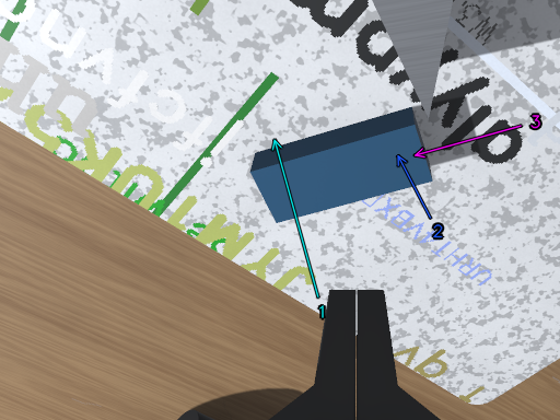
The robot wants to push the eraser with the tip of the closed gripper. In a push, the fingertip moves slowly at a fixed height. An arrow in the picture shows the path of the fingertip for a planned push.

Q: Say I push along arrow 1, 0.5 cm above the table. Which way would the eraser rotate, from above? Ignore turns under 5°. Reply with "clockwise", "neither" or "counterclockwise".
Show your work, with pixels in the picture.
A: The push goes from (318, 297) to (274, 140).
In the picture, it goes mostly up.
The center of mass is at (342, 166).
The push's line passes left of the center of mass.
Pushing up, left of the center of mass, turns it clockwise.
Answer: clockwise
